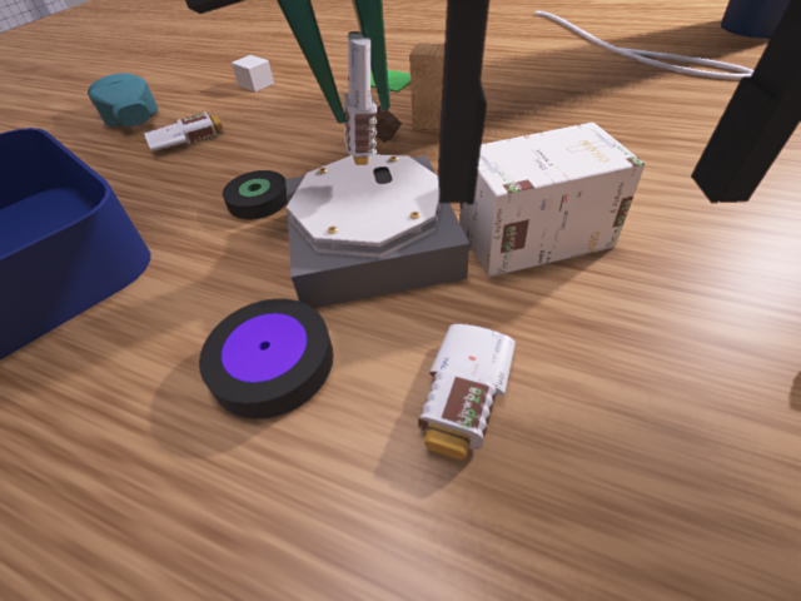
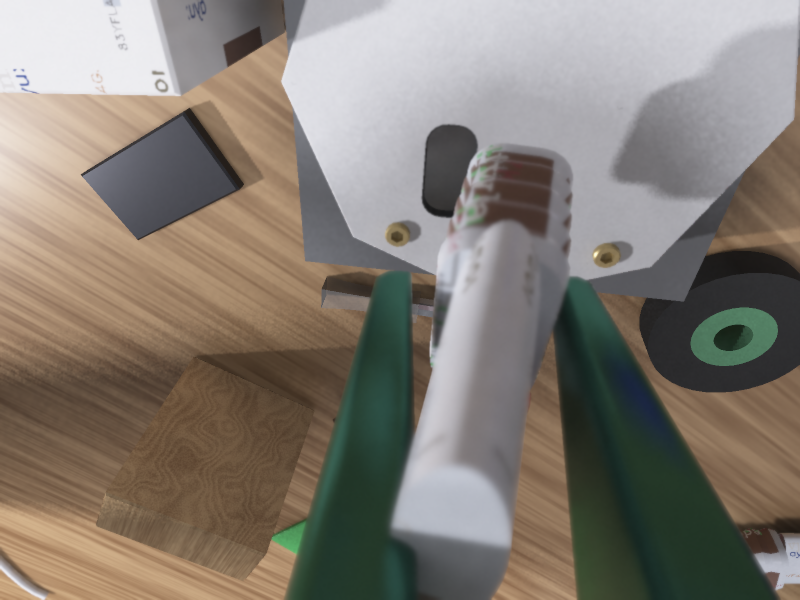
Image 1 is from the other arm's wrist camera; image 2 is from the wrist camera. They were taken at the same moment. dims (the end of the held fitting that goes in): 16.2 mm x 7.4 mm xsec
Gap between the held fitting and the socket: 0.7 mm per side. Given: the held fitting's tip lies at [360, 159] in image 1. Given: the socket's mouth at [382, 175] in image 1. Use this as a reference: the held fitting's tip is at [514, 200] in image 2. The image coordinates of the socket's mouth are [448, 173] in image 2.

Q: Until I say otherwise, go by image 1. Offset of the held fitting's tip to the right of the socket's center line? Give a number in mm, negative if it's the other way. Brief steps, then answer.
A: Tip at [360, 159], socket at [382, 175]
Gap along the axis ≈ 12.7 mm
Pushed straight in, it lands at [363, 180]
Its miss has a component of 19.7 px to the left
Scale that way ≈ 1.83 px/mm
Offset = 19.7 / 1.83 = 10.8 mm
=> -10.8
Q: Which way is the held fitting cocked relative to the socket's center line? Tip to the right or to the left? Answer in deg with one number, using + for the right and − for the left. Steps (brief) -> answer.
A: Tip at [360, 159]
50 mm back along its center line: [358, 54]
If it were straight, that would be at [345, 58]
The difference has a component of 13.3 px to the right
At about 2.22 px/mm, that's 13.3 / 2.22 = 6.0 mm
Its back end leans asin(6.0 / 50) = 7° that way, so its tip points to the left
=> -7
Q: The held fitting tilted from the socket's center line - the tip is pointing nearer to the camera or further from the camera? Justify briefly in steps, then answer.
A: Tip at [360, 159]
50 mm back along its center line: [358, 54]
If it were straight, that would be at [345, 58]
The difference has a component of 4.2 px further from the camera
At about 0.79 px/mm, that's 4.2 / 0.79 = 5.3 mm
Its back end leans asin(5.3 / 50) = 6° that way, so its tip points nearer to the camera
=> nearer
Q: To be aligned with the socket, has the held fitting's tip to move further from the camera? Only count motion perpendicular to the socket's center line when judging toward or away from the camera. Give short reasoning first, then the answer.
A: Image 1: tip at [360, 159], socket at [382, 175]
Image 2: tip at [514, 200], socket at [448, 173]
Let g be the gap along the axis, d the offset away from image 1's camera, and s the offset to the right in image 1
s ≈ -10.8 mm
In image 1 it looks 9.2 mm out along the axis: 0.85 g + 0.52 d + 0.01 s = 9.2
In image 2 it looks 3.0 mm out along the axis: 0.4 g + 0.92 d - 0.06 s = 3.0
Solving: g = 12.8 mm, d = -3.0 mm
=> yes
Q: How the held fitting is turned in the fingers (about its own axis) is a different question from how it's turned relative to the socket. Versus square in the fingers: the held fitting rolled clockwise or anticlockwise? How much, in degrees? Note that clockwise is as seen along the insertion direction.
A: anticlockwise, 1°
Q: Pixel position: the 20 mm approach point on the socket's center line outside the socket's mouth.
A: [378, 141]
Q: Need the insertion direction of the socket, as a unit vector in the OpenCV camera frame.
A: [0.07, 0.69, 0.72]
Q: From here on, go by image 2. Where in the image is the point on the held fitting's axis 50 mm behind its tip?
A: [459, 486]
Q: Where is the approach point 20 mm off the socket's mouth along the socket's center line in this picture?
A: [441, 226]
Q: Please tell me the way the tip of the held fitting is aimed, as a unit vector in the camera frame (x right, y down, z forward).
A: [0.27, -0.64, 0.72]
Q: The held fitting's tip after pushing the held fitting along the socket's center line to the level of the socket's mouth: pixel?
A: [511, 169]
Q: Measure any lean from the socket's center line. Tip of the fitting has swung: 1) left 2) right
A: 2
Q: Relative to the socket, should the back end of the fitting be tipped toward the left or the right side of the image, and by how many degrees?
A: Toward the right side, 8 degrees
